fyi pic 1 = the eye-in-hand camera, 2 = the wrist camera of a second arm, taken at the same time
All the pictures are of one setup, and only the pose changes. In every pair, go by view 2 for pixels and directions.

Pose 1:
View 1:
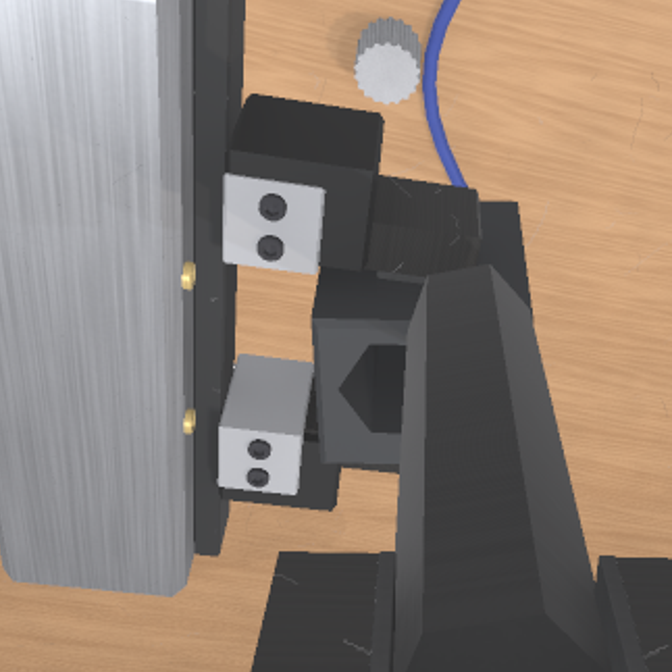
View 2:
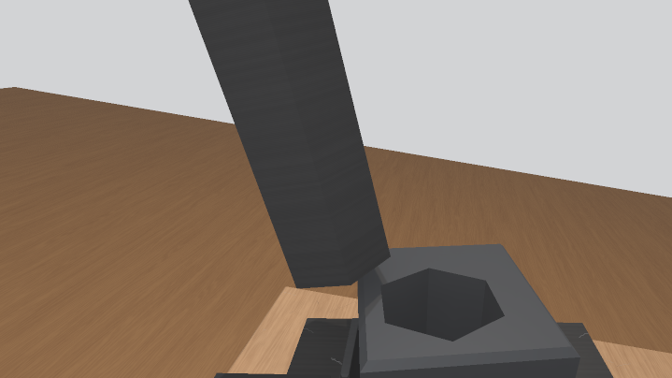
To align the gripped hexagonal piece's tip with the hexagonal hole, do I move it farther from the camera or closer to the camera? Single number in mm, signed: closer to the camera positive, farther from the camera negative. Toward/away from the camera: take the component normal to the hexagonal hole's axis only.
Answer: 10
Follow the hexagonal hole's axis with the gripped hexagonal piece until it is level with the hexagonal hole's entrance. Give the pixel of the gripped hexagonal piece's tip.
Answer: (340, 274)
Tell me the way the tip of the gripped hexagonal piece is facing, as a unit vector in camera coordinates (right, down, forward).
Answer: [0.19, 0.86, 0.47]
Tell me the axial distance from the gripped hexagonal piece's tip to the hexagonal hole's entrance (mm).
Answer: 3

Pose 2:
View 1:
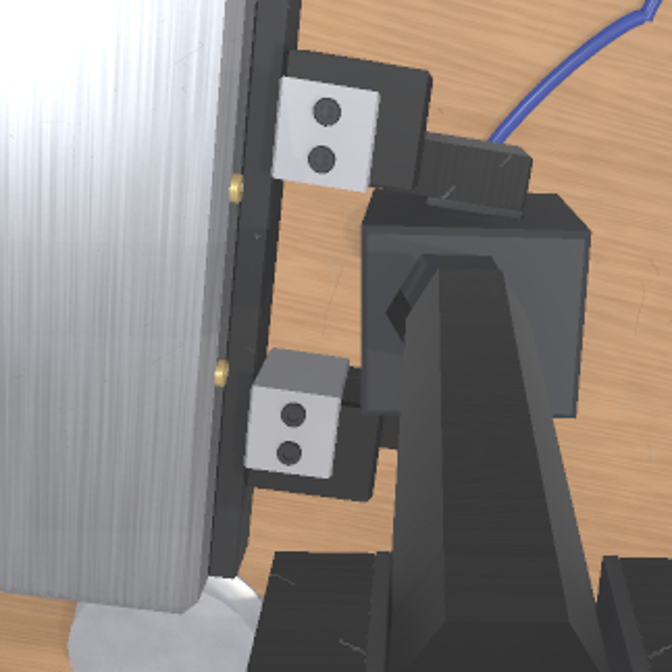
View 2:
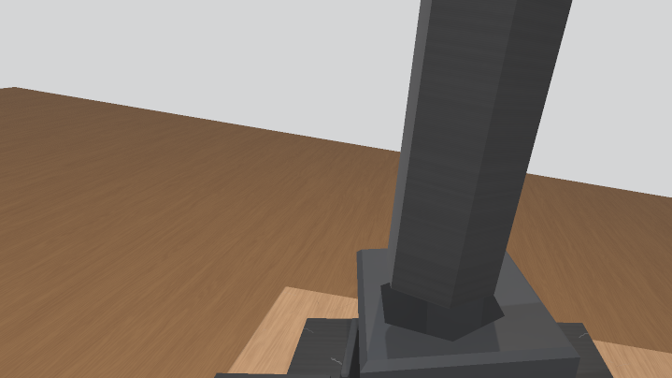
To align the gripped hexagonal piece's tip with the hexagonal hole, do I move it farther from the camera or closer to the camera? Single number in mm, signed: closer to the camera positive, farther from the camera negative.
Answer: 2
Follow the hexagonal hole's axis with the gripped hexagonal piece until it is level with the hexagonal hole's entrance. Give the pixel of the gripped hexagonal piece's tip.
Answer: (437, 293)
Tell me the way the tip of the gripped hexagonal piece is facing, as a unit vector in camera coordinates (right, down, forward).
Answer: [-0.14, 0.89, 0.44]
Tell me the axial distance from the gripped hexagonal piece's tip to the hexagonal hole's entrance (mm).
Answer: 4

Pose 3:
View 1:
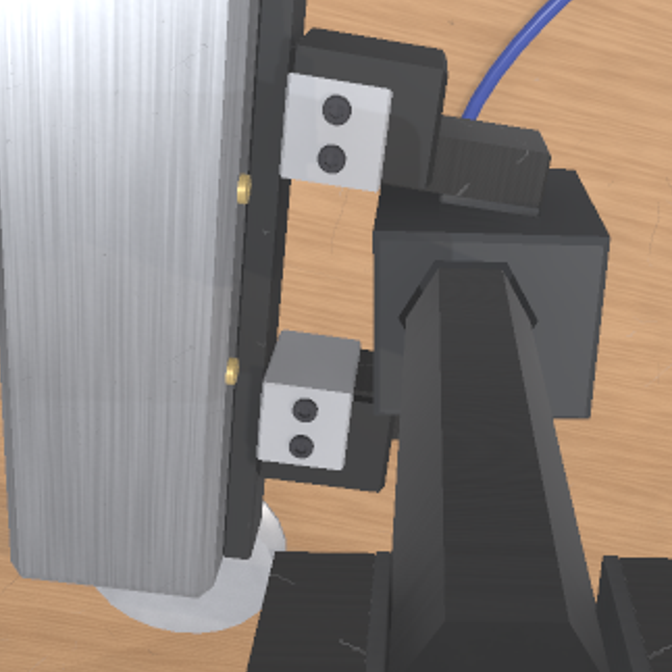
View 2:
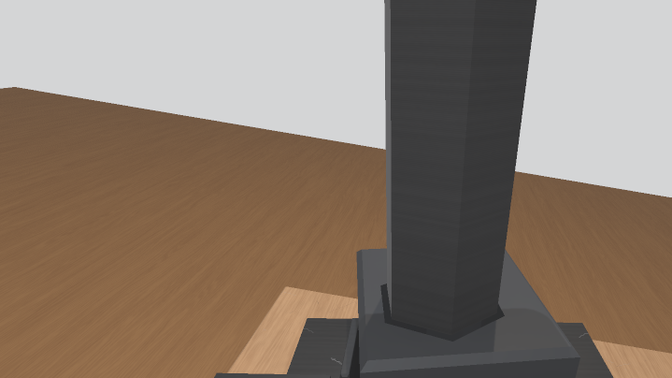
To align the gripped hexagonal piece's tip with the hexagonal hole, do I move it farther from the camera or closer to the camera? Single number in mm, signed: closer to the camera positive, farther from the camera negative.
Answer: 0
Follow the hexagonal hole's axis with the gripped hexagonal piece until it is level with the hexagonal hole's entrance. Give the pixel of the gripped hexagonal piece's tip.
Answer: (439, 299)
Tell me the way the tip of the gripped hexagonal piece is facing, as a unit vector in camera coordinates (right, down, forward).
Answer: [-0.01, 0.89, 0.46]
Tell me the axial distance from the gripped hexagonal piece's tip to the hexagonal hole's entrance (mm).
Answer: 0

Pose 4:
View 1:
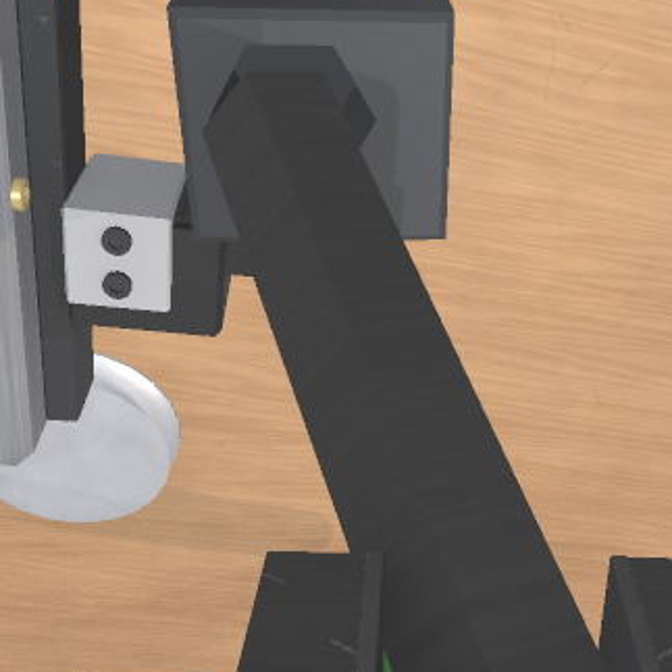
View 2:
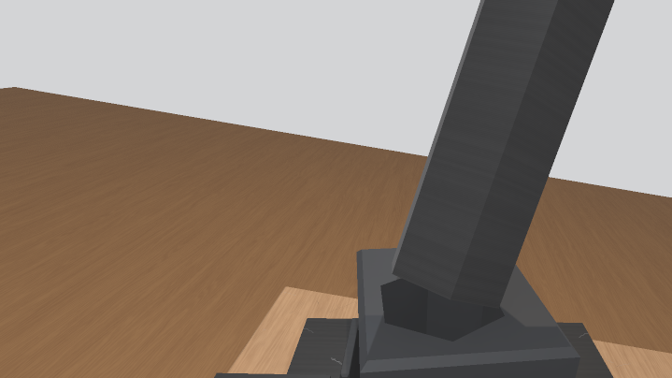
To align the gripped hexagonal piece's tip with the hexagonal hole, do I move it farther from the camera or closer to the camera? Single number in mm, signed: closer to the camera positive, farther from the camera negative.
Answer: -2
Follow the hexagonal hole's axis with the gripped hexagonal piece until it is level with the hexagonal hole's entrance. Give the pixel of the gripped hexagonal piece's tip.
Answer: (440, 306)
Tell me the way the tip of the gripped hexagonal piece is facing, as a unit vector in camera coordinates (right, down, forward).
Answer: [-0.32, 0.94, 0.13]
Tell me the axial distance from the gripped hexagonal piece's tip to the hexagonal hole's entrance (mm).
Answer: 5

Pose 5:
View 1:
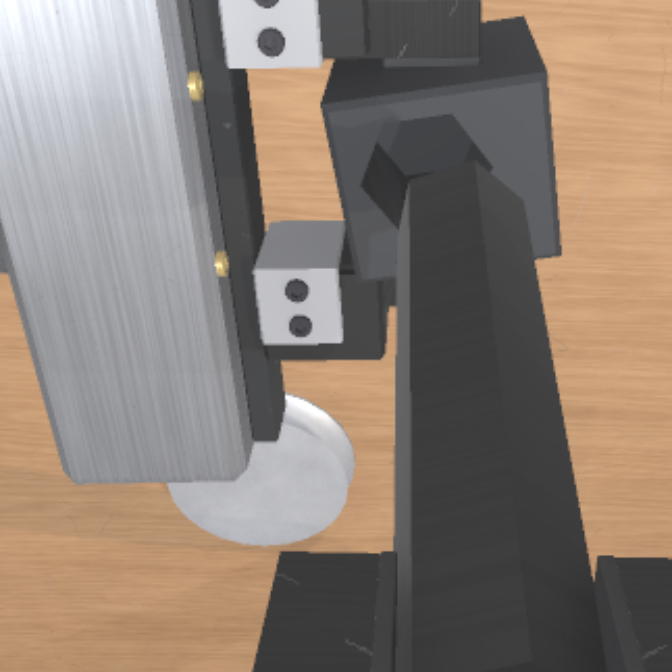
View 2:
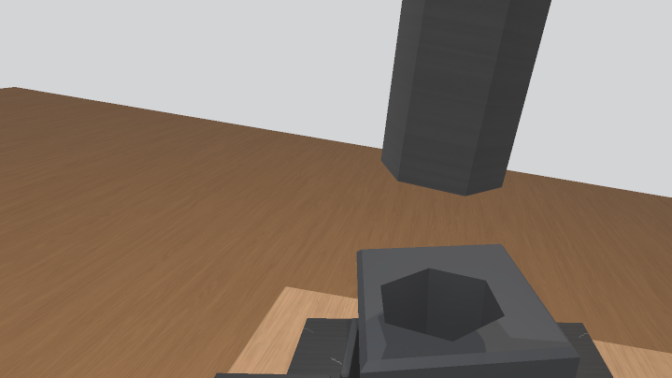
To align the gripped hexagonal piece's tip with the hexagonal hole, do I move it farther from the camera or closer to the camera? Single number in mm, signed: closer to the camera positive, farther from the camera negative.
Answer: 5
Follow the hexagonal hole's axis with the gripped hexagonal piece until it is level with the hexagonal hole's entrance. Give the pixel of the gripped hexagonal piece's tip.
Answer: (434, 284)
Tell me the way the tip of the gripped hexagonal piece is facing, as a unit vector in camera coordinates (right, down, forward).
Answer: [-0.16, 0.88, 0.44]
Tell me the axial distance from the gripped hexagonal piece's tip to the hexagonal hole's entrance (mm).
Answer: 22

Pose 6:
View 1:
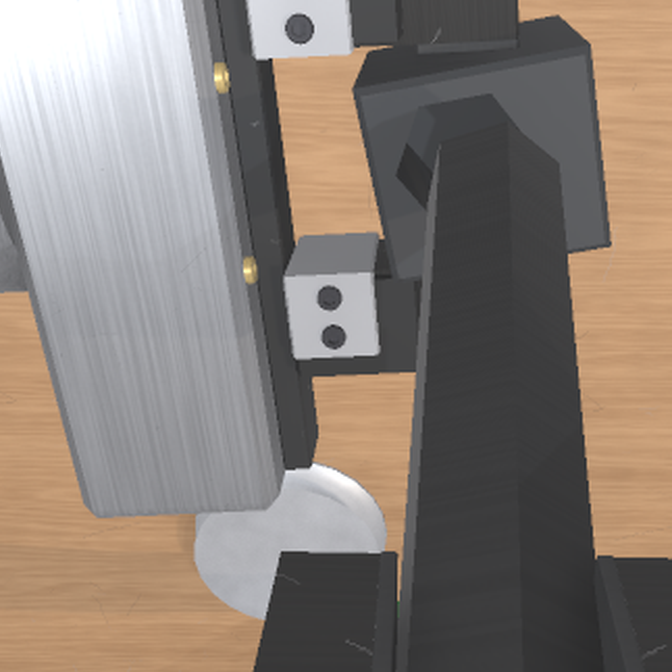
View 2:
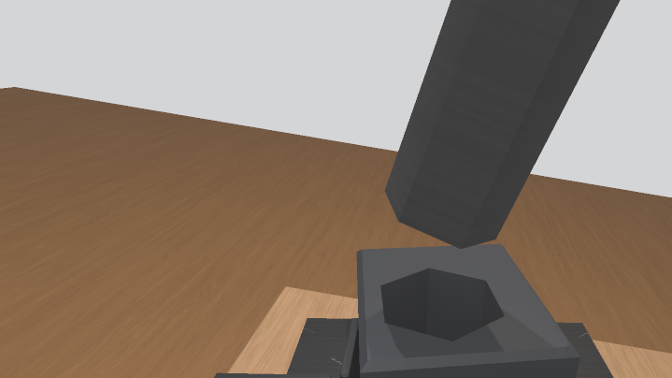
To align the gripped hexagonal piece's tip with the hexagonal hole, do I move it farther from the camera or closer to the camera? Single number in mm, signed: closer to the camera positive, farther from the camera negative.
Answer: 4
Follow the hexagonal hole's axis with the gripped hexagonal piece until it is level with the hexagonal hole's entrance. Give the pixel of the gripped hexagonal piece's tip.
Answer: (436, 289)
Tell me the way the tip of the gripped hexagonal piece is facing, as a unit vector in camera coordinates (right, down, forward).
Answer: [-0.33, 0.81, 0.48]
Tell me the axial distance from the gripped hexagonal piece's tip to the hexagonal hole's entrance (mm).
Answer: 15
